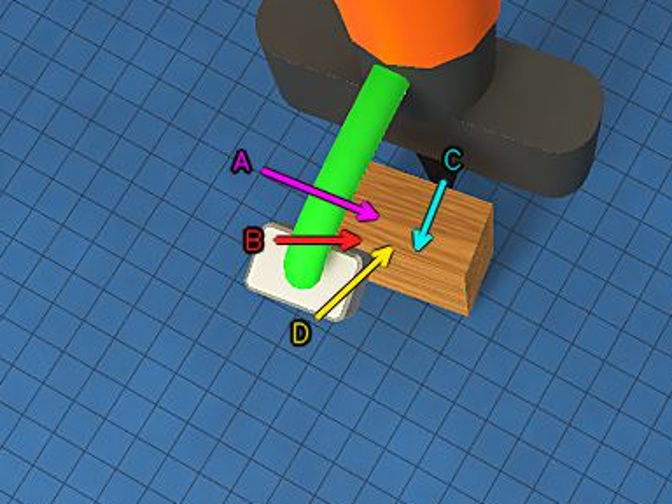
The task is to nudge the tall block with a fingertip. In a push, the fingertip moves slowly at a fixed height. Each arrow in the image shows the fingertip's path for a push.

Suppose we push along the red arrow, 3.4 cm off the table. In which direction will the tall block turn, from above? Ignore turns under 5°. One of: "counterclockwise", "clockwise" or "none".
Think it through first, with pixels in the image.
The push goes from [277, 240] to [357, 240].
In the image, it goes mostly right.
The center of mass is at [411, 238].
The push's line passes through the center of mass.
Pushing right, through the center of mass, slides it with almost no turn.
Answer: none
